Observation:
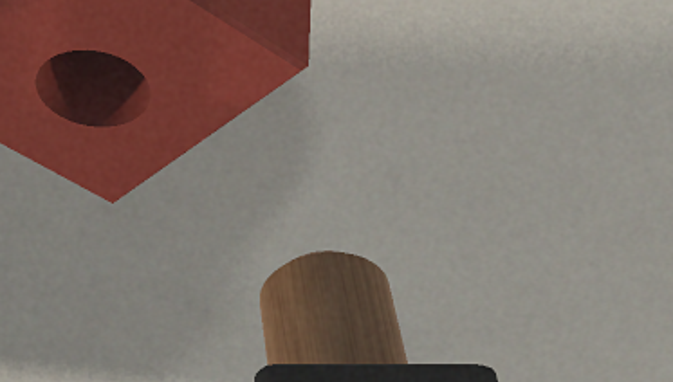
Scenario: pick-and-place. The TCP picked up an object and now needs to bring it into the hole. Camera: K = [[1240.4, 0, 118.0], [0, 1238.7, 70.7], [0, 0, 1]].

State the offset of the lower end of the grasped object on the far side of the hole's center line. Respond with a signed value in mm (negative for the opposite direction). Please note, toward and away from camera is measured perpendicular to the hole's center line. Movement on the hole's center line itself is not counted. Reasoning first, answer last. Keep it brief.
Tip at [322, 283], hole at [92, 89]
Gap along the axis ≈ 21.4 mm
Pushed straight in, it lands at [326, 100]
Its miss has a component of 14.3 px closer to the camera
Scale that way ≈ 6.47 px/mm
Offset = 14.3 / 6.47 = 2.2 mm
Answer: -2.2
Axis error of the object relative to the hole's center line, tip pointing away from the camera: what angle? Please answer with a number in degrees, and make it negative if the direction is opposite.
8
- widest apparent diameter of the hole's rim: 116 px
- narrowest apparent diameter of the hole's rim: 75 px
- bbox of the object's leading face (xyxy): [273, 251, 370, 313]
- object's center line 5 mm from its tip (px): [330, 328]
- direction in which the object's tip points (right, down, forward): [-0.02, -0.65, 0.76]
